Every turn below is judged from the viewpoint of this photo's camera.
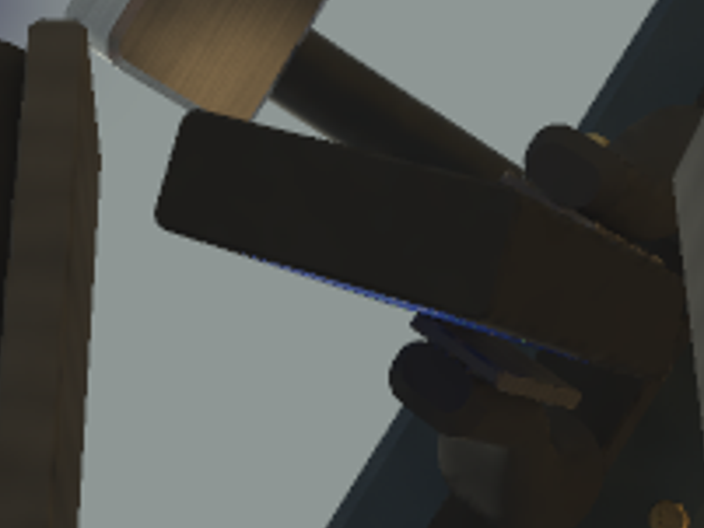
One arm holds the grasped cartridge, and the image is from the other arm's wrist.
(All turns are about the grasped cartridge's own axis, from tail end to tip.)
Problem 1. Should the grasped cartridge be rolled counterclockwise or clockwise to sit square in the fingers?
Clockwise

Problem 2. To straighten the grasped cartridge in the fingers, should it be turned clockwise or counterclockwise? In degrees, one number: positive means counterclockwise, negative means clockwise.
-18
